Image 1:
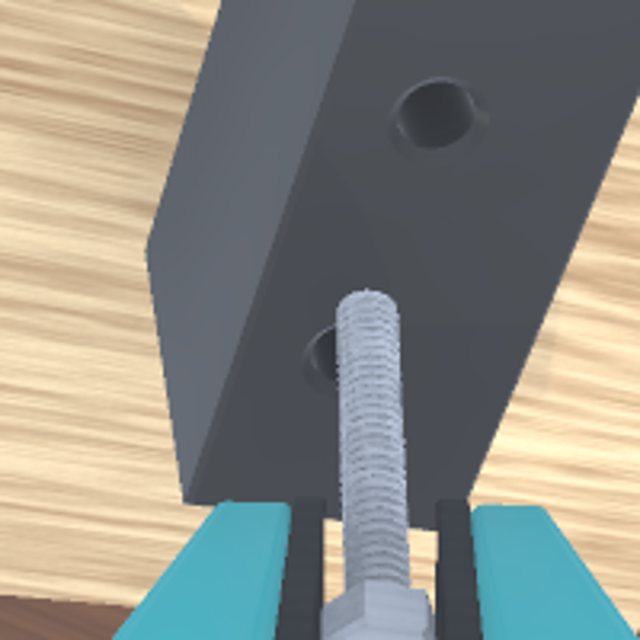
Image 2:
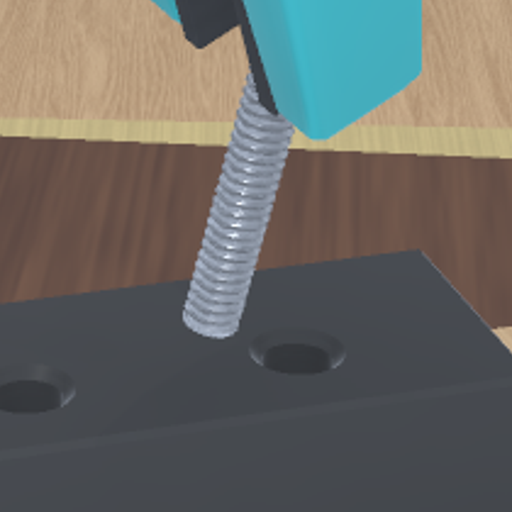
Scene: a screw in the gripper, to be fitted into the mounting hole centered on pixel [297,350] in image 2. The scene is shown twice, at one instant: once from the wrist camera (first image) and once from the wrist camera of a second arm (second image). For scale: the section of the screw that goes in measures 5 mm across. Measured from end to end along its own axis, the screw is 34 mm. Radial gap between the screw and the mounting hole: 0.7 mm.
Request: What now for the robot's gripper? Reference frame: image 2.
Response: Swing the screw's rear end 11.9 deg to the left, pivoting on its leading end. Move the screw 7.6 mm to the right and 5.2 mm further from the camera. Then guide it straight in.
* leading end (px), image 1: [367, 309]
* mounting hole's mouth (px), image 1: [350, 360]
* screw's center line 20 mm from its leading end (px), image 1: [374, 502]
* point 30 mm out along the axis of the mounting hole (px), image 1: [416, 607]
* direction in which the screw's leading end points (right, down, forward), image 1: [-0.08, -0.68, 0.73]
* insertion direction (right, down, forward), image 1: [-0.22, -0.55, 0.80]
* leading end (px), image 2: [209, 323]
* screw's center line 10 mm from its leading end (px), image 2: [237, 221]
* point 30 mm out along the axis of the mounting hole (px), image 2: [314, 27]
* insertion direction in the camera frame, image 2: [0.01, 0.86, 0.50]
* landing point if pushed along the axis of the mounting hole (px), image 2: [207, 376]
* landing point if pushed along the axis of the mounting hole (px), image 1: [356, 272]
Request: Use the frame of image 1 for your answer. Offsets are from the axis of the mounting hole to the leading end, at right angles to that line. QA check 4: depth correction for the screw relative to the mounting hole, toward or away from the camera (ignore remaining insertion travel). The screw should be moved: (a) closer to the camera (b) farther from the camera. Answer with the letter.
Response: b
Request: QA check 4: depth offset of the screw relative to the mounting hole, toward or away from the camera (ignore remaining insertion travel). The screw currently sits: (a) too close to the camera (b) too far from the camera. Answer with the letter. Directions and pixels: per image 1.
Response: a
